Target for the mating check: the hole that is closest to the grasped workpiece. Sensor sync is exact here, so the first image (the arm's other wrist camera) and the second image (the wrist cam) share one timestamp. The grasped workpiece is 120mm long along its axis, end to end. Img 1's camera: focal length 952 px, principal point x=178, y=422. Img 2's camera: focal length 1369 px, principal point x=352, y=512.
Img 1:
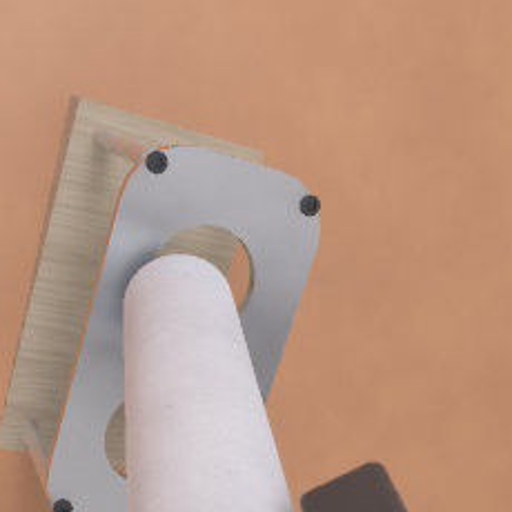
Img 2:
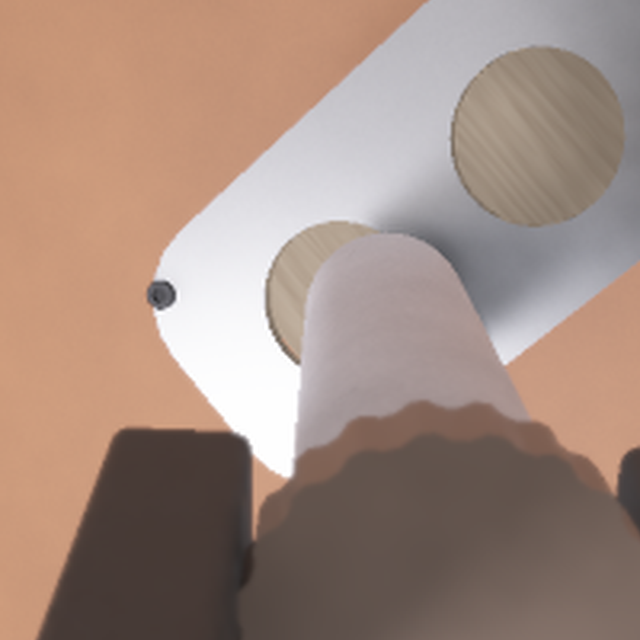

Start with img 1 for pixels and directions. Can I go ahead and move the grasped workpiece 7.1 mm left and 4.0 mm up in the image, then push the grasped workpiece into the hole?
No. That move goes the wrong way. Swing the grasped workpiece's back end 13° right and 7° up in the image, pivoting on its tip. Move the grasped workpiece 7.1 mm right and 4.0 mm up in the image. Then slide it straight in.
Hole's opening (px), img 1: x=202, y=281
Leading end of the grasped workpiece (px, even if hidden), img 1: x=177, y=305
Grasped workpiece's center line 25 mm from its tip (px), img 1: x=185, y=352
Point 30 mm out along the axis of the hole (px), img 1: x=249, y=316
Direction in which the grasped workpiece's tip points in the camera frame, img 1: [-0.06, -0.49, 0.87]
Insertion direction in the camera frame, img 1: [-0.29, -0.37, 0.88]
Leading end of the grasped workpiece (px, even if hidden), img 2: x=385, y=312
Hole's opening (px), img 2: x=341, y=303
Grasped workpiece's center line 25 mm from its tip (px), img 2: x=392, y=348
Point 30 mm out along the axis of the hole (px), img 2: x=286, y=337
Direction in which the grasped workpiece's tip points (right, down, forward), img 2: [-0.01, -0.33, 0.94]
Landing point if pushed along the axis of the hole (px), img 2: x=391, y=308
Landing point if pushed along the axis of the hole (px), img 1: x=172, y=300
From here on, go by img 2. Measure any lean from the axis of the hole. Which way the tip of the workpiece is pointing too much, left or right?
It points too much to the left.
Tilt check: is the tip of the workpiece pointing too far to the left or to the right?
left
